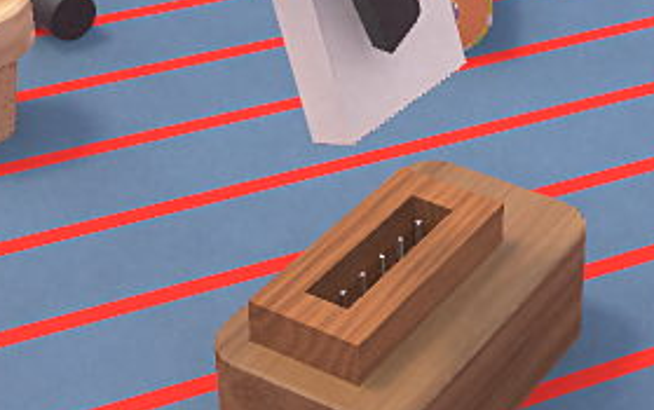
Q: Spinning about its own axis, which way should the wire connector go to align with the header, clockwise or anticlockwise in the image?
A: It should go anticlockwise.
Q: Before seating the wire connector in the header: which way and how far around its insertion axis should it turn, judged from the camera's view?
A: counterclockwise 2°
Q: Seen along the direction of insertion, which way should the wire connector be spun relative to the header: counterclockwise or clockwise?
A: It should be spun counterclockwise.
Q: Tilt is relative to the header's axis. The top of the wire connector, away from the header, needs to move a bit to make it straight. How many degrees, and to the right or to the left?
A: 14° to the right
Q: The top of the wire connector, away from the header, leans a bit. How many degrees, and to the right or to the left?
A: 14° to the left
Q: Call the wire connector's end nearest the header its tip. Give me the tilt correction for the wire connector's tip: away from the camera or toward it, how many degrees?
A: Away from the camera, 12°
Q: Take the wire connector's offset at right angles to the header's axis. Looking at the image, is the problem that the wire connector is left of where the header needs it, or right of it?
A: It's right of it.
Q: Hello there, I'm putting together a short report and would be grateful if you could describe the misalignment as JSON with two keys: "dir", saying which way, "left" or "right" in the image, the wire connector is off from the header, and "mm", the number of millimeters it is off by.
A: {"dir": "right", "mm": 2.3}
